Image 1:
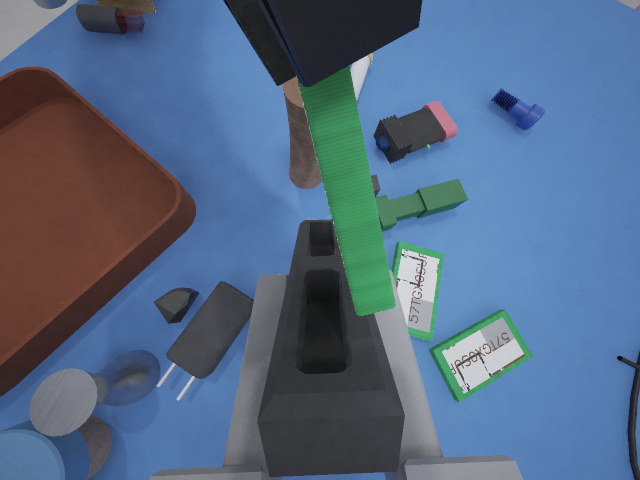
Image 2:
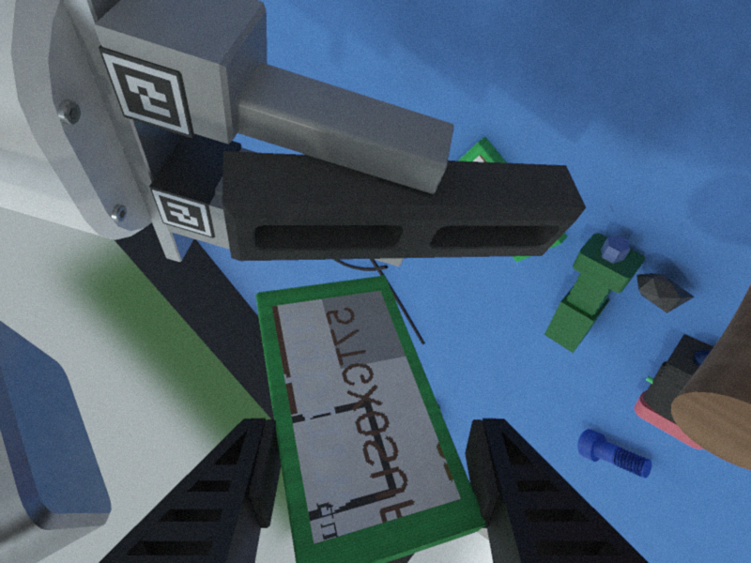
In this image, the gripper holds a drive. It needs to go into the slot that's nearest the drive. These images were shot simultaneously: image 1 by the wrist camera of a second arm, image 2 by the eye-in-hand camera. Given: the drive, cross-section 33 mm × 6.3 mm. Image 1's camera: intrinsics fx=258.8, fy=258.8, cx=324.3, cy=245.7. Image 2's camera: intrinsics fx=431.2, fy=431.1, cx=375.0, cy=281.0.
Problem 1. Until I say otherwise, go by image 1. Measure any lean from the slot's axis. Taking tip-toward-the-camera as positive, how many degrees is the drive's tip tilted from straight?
5 degrees
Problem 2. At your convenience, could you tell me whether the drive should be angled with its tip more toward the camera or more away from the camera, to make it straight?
Away
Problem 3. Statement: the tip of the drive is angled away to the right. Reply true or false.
true
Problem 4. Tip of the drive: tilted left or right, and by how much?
Right by 13°
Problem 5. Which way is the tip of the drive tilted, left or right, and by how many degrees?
Right, 13 degrees
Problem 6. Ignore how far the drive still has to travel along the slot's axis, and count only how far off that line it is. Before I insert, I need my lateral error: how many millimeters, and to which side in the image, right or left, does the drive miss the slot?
9 mm, right
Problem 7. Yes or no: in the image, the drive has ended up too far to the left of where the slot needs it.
No
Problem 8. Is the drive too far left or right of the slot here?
right
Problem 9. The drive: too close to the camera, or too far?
Too close
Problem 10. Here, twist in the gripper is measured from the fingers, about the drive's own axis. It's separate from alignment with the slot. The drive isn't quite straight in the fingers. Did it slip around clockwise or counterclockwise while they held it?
It slipped around clockwise, 8 degrees.
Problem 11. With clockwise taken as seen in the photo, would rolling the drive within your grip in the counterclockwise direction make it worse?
No
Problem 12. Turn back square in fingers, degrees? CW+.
-8°
